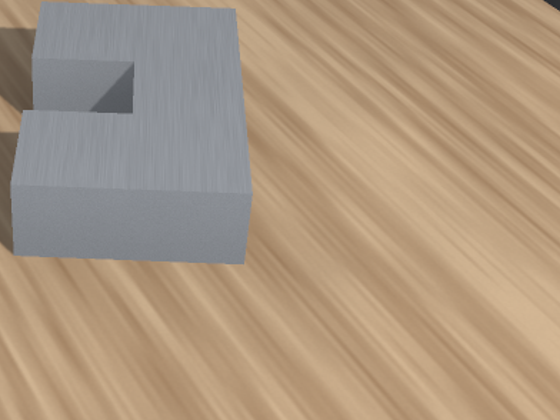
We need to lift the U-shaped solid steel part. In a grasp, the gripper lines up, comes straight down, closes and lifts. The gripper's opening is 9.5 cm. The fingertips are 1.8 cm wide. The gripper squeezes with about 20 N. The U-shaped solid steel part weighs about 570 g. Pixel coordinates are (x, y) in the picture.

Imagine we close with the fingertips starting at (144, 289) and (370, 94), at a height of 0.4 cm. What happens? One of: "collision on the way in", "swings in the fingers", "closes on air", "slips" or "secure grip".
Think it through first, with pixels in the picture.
Way in: clear.
The fingers overlap it by 1.7 cm from their tips.
They meet a corner or a slope.
That's too steep for friction to hold.
Answer: slips
